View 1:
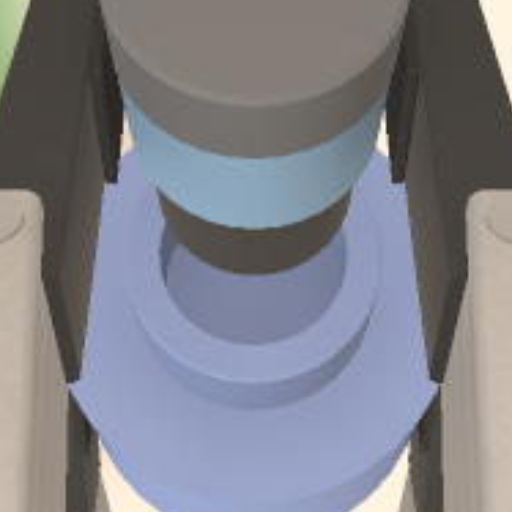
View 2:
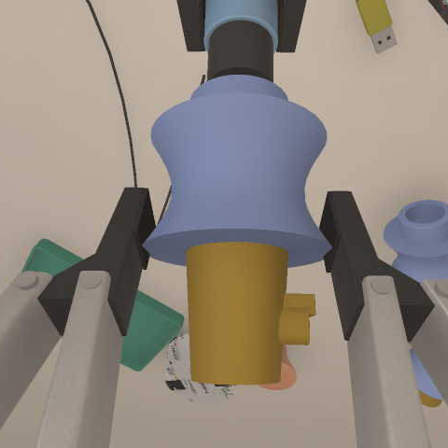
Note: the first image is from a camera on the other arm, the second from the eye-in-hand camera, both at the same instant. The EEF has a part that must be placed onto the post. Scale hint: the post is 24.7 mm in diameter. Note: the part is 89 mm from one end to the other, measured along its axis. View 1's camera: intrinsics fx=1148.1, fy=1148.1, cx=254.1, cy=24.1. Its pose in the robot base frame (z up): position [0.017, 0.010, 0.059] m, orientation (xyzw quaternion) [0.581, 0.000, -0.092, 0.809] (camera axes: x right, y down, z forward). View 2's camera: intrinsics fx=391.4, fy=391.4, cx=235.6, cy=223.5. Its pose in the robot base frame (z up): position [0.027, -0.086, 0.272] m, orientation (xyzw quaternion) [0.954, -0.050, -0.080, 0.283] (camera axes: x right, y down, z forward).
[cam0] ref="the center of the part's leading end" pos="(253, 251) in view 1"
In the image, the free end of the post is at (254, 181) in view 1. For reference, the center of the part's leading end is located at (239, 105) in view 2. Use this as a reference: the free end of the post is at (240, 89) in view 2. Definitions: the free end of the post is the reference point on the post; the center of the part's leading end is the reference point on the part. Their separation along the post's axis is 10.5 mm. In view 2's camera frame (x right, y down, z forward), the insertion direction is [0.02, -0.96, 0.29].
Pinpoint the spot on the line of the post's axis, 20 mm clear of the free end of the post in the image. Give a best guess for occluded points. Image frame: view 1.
(254, 238)

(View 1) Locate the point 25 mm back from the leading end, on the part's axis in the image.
(254, 308)

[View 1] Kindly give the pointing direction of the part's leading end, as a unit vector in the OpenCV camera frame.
[0.00, -0.52, -0.86]

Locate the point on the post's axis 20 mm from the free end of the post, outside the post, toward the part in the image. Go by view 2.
(239, 138)

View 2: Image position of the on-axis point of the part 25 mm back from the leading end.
(238, 172)

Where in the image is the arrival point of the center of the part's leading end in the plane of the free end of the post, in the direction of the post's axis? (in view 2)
(239, 80)

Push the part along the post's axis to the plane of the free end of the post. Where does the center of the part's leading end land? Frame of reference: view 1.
(253, 221)

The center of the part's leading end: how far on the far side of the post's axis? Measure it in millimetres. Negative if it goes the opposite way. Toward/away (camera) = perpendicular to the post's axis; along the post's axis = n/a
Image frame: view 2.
-5

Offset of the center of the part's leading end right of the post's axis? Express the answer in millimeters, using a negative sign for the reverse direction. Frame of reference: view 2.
0

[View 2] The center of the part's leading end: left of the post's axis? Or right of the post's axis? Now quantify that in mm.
0 mm

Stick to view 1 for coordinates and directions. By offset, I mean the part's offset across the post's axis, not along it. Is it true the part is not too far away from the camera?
Yes
